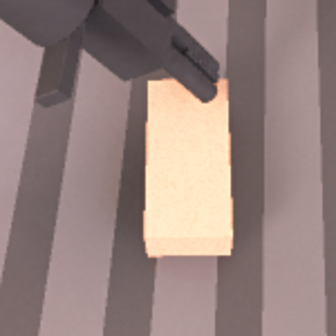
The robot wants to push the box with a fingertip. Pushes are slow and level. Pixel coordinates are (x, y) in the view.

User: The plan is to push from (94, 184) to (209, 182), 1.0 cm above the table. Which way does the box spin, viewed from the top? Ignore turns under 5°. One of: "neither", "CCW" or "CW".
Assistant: CCW
